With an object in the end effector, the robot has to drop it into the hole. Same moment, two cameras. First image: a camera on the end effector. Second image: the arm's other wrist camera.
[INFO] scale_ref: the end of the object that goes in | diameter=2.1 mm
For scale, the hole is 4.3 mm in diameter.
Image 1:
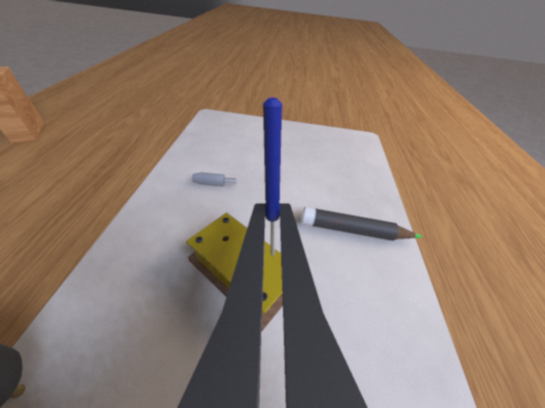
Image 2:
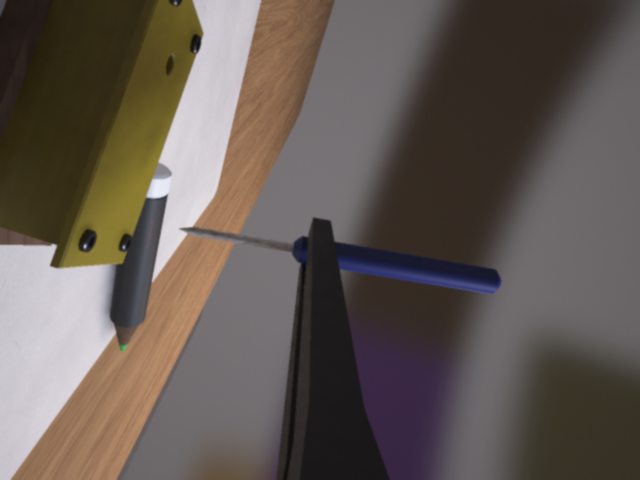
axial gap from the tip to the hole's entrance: 13 mm
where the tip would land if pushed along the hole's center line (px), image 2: (123, 210)
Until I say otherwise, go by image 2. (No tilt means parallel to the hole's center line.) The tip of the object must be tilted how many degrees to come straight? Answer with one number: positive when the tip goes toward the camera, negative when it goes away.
-4°
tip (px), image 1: (272, 257)
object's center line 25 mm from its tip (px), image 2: (291, 247)
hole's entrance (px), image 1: (225, 238)
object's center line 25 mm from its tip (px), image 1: (272, 220)
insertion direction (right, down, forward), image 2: [-0.95, -0.32, -0.07]
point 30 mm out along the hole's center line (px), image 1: (221, 203)
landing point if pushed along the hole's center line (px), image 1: (270, 269)
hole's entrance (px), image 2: (170, 64)
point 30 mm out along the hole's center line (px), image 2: (302, 111)
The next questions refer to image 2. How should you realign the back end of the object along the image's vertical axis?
Tilt it down
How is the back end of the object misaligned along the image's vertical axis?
Tilted up
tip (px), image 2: (179, 228)
